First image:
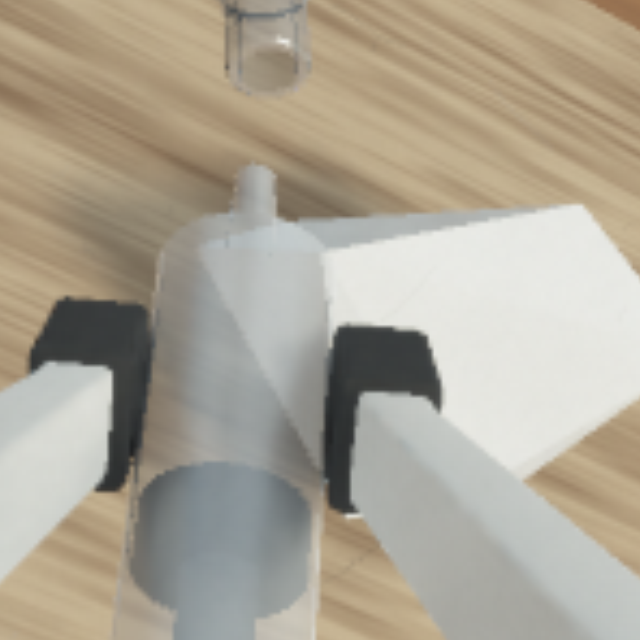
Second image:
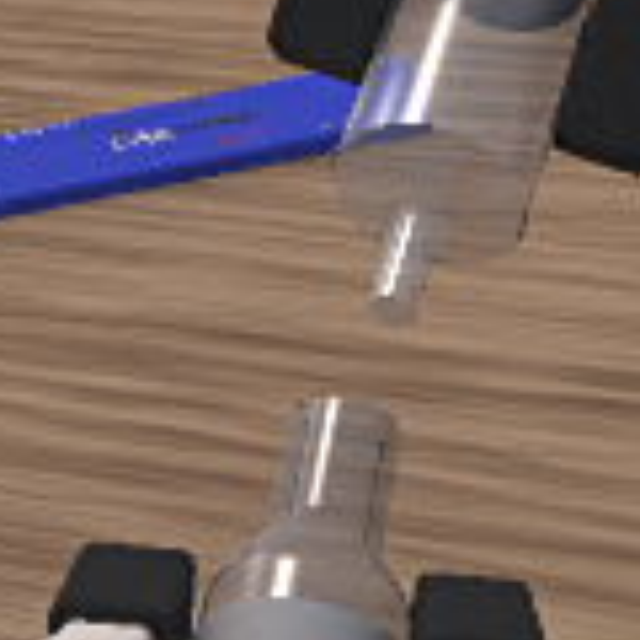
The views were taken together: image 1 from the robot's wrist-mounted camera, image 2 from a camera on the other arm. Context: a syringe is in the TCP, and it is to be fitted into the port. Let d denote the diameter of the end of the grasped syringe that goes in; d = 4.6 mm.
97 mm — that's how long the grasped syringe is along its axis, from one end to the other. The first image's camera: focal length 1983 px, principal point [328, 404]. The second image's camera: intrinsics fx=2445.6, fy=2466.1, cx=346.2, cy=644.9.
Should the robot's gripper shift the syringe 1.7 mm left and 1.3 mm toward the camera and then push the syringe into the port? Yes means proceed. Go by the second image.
No. Tilt the syringe's back end 6.2° left, pivoting on its tip. Then make that move, and guide it straight in.
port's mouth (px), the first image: [268, 71]
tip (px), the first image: [255, 177]
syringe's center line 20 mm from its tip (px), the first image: [240, 339]
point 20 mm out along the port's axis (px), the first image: [277, 226]
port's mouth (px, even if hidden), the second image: [346, 428]
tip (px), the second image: [391, 311]
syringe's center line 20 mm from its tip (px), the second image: [453, 126]
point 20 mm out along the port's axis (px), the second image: [385, 228]
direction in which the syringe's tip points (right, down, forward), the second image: [-0.26, 0.82, -0.50]
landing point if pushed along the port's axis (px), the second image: [365, 443]
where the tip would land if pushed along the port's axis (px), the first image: [250, 79]
